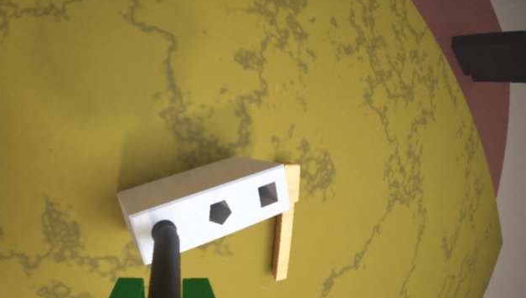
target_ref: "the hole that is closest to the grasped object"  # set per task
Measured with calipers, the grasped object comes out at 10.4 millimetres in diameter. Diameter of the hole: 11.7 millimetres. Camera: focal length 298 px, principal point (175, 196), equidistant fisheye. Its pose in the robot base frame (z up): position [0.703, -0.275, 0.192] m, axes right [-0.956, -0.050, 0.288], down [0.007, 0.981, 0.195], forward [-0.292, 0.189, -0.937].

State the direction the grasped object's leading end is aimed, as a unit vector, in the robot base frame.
[-0.27, -0.20, -0.94]
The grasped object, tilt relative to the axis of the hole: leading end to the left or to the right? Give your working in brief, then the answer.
Leading end at (167, 232)
30 mm back along its center line: (165, 276)
If it were straight, that would be at (191, 260)
The difference has a component of 24.5 px to the left
At about 2.89 px/mm, that's 24.5 / 2.89 = 8.5 mm
Its tail end leans asin(8.5 / 30) = 16° that way, so its leading end points to the right
Answer: Right
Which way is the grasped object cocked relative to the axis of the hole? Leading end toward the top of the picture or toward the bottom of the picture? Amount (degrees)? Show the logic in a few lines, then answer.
Leading end at (167, 232)
30 mm back along its center line: (165, 276)
If it were straight, that would be at (191, 260)
The difference has a component of 15.2 px toward the bottom of the picture
At about 2.68 px/mm, that's 15.2 / 2.68 = 5.7 mm
Its tail end leans asin(5.7 / 30) = 11° that way, so its leading end points toward the top of the picture
Answer: 11 deg up
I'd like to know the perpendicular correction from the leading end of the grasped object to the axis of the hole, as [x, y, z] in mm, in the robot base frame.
[0.4, 1.0, 0.0]
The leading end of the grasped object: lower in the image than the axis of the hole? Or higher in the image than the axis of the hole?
Higher
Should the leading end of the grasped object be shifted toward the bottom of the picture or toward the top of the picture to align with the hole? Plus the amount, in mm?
1.0 mm down
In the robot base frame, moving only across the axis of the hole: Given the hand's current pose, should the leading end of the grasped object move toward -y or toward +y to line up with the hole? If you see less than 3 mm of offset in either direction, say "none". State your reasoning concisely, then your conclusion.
Move to the right ≈ -0.4 mm, along [-1.00, -0.05, 0.00]
Move toward the bottom of the picture ≈ 1.0 mm, along [-0.05, 1.00, 0.00]
y: -0.4 × -0.05 + 1.0 × 1.0 = 1.0 mm
Answer: none
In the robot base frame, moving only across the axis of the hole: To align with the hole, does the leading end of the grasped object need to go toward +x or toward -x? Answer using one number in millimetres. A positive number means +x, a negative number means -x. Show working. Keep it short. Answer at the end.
Move to the right ≈ -0.4 mm, along [-1.00, -0.05, 0.00]
Move toward the bottom of the picture ≈ 1.0 mm, along [-0.05, 1.00, 0.00]
x: -0.4 × -1.0 + 1.0 × -0.05 = 0.4 mm
Answer: 0.4
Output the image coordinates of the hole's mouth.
(164, 232)
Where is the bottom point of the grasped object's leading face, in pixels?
(167, 239)
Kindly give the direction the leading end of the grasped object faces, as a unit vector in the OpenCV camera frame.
[0.00, -0.38, 0.92]
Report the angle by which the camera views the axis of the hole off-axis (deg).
24
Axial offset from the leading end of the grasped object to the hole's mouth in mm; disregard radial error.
3.5 mm
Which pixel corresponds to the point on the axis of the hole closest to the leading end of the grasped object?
(166, 235)
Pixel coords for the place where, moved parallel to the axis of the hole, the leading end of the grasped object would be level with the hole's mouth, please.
(165, 230)
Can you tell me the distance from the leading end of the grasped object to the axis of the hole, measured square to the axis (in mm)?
1.1
